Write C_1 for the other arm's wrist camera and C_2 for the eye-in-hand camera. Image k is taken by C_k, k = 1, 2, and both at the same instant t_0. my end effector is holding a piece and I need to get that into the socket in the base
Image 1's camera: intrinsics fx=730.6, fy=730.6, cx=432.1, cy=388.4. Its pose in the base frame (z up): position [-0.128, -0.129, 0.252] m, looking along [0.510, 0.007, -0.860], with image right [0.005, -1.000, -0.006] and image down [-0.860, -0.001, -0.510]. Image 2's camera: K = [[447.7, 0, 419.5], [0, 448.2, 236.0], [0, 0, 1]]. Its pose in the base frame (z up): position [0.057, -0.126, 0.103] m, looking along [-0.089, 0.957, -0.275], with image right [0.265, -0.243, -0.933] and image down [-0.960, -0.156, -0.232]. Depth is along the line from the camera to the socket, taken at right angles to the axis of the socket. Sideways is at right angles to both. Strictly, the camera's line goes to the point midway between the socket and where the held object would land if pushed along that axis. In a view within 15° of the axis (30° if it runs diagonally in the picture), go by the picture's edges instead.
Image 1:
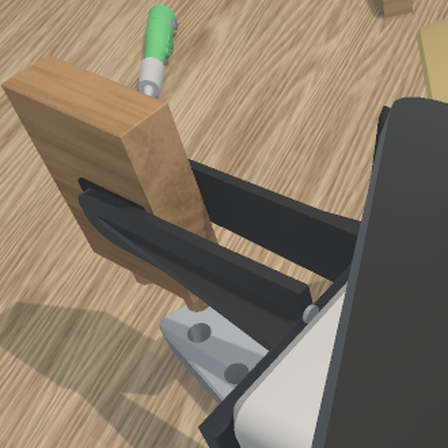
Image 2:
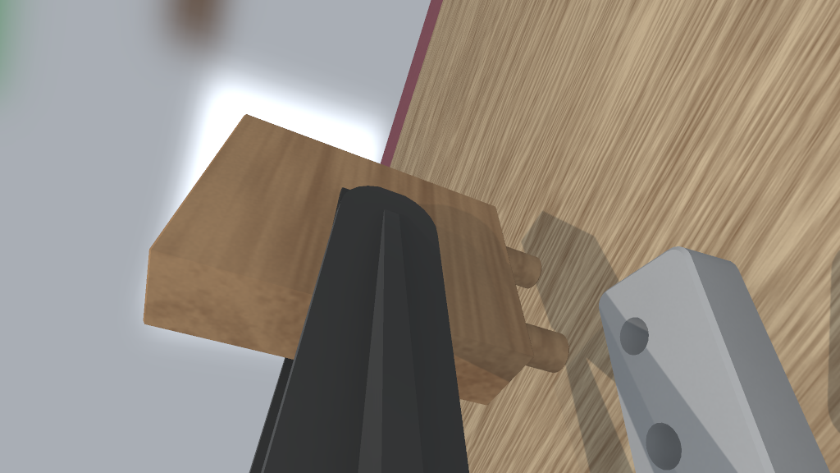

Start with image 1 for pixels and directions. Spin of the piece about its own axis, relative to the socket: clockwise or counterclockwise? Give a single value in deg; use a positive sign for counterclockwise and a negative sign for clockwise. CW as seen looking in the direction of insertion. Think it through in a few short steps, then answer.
Across its leading end, its midline runs from (165, 297) to (181, 283)
Matched to the socket, that would run from (163, 296) to (183, 284)
So it's rolled about 15° counterclockwise
=> 15
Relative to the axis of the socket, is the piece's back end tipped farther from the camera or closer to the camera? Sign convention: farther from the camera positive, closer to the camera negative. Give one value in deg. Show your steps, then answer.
Leading end at (173, 290)
50 mm back along its center line: (122, 179)
If it were straight, that would be at (122, 188)
The difference has a component of 8.4 px farther from the camera
At about 2.25 px/mm, that's 8.4 / 2.25 = 3.7 mm
Its back end leans asin(3.7 / 50) = 4° that way, so its leading end points closer to the camera
=> 4
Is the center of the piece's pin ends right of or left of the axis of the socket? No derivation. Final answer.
Left
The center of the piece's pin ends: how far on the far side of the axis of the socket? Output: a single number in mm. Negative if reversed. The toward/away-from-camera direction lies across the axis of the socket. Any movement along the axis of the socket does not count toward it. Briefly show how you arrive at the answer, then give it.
Image 1: leading end at (173, 290), socket at (217, 352)
Image 2: leading end at (544, 309), socket at (647, 387)
Let g be the gap along the axis, d the offset away from image 1's camera, and s the offset to the right in image 1
s ≈ -4.6 mm
In image 1 it looks 26.9 mm out along the axis: 0.6 g + 0.8 d + 0.01 s = 26.9
In image 2 it looks -13.8 mm across the axis (down is positive): -0.99 d - 0.17 s = -13.8
Solving: g = 25.3 mm, d = 14.7 mm
=> 14.7
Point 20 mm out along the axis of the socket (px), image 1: (203, 322)
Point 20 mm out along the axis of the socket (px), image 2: (576, 374)
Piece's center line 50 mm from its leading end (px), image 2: (346, 247)
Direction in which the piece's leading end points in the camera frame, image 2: [0.92, 0.31, 0.26]
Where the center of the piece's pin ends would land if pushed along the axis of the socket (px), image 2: (628, 327)
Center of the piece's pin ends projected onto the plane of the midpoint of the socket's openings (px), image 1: (193, 330)
